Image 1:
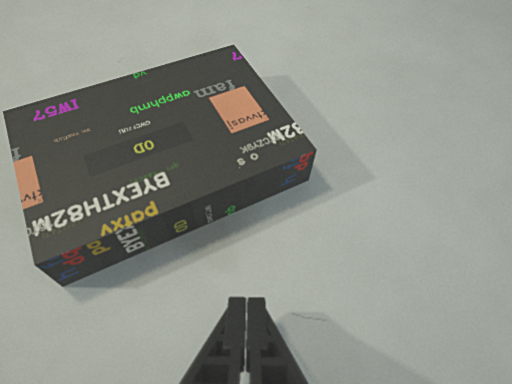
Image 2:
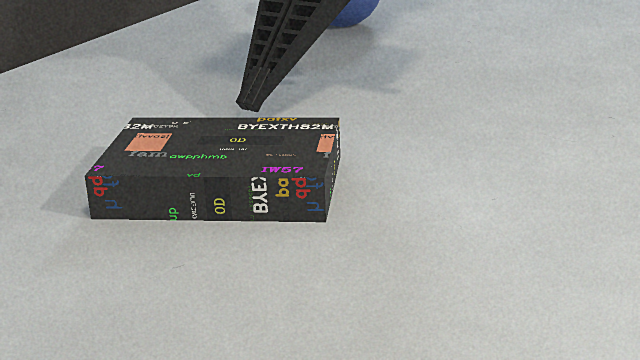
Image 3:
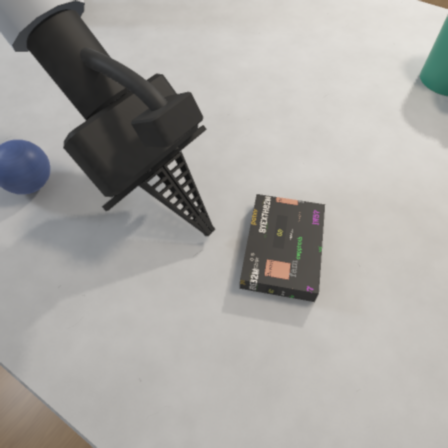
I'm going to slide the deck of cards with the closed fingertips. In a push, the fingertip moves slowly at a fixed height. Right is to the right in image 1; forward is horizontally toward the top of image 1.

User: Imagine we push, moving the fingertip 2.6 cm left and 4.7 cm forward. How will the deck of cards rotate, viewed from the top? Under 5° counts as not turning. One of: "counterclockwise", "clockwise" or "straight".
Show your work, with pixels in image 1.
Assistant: The push goes from [246, 307] to [177, 175].
In image 1, it goes mostly up.
The center of mass is at [161, 147].
The push's line passes through the center of mass.
Pushing up, through the center of mass, slides it with almost no turn.
Answer: straight

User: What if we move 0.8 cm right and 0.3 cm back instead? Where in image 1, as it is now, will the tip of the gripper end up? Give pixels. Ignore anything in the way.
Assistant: [273, 317]

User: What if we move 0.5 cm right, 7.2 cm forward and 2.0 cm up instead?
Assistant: [262, 89]

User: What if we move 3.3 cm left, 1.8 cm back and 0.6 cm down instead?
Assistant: [126, 376]

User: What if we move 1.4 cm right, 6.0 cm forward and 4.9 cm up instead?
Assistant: [302, 35]

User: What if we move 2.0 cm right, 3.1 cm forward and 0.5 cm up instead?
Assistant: [308, 208]
